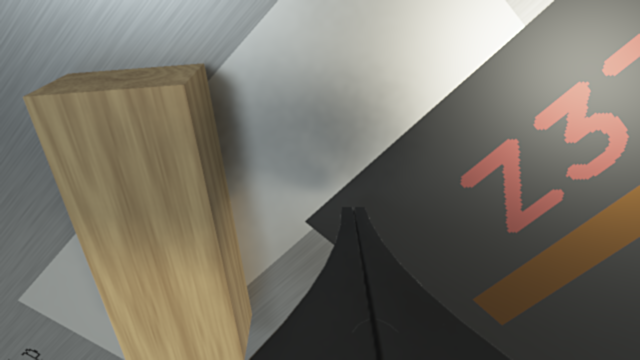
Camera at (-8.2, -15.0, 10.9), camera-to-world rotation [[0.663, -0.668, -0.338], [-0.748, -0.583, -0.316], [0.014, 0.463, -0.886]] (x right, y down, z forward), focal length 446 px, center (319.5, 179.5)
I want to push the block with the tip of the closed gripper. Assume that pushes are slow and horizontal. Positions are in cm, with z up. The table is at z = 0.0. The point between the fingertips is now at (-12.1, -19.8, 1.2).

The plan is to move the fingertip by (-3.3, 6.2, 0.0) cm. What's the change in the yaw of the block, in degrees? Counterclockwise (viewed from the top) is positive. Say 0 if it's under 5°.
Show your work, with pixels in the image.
The push goes from (352, 214) to (67, 158).
In the image, it goes mostly left.
The center of mass is at (163, 230). Projected to the push's height, it's at (160, 235).
The push's line passes above the center of mass.
Pushing left, above the center of mass, turns it counterclockwise.
Answer: 41

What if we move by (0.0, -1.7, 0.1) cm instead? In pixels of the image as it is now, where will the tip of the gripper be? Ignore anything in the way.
(399, 252)

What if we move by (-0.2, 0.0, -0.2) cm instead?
(347, 214)

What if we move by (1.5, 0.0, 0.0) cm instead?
(395, 174)
